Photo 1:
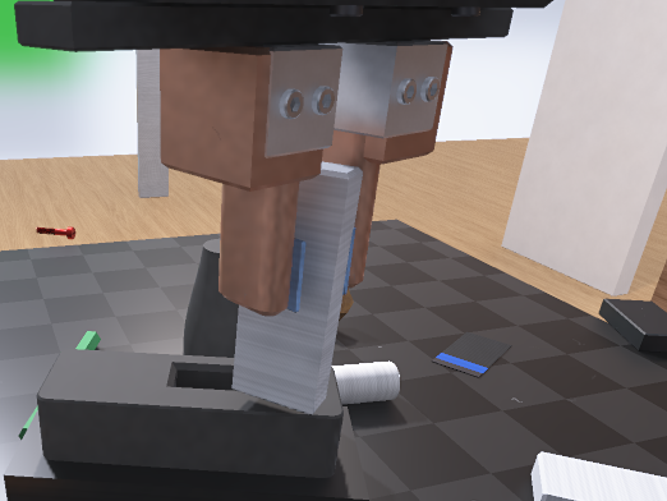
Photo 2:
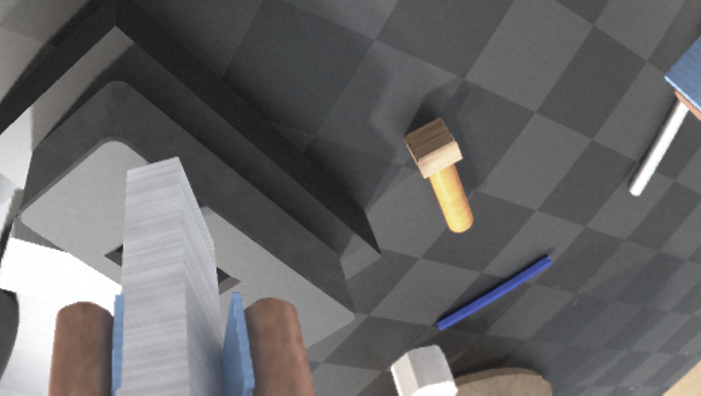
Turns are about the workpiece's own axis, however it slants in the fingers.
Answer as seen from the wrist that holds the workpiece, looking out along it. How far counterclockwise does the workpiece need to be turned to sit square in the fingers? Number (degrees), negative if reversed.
-20
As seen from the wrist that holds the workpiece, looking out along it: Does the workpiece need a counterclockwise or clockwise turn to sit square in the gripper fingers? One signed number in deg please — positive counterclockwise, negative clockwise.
-20
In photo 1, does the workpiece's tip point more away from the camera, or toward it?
away
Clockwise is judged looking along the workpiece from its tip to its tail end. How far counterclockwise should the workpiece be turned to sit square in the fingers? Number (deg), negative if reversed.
20
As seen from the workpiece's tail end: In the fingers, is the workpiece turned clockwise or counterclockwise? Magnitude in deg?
20° counterclockwise
